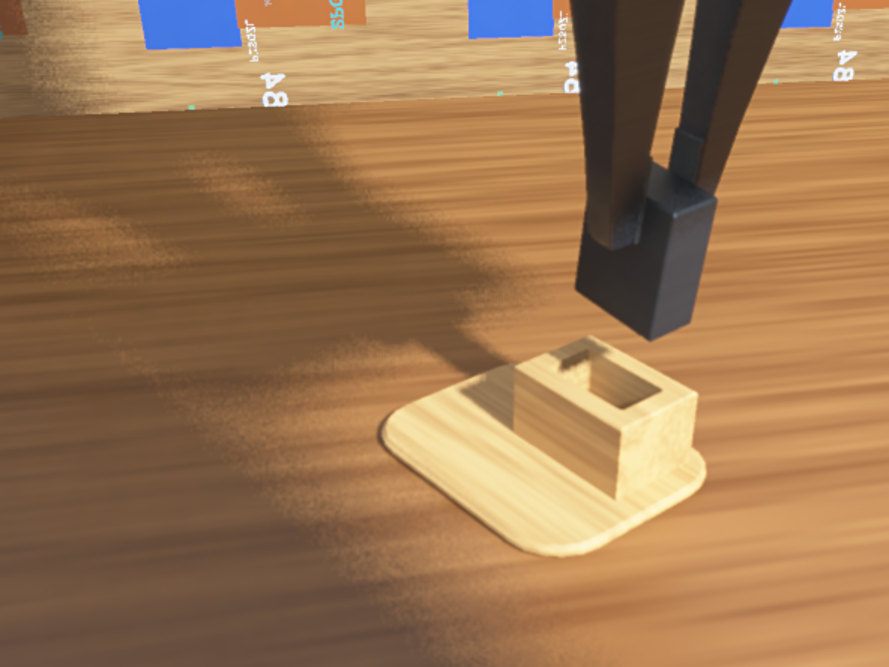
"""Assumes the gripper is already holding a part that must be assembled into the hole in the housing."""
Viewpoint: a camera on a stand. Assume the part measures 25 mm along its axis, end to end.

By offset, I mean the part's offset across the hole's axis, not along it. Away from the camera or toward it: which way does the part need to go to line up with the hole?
away

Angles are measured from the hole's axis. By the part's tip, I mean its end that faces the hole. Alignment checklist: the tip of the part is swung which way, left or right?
left

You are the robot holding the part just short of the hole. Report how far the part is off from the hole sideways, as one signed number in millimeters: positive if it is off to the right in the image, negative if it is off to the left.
+3.9 mm

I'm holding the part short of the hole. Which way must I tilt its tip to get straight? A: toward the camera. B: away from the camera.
A
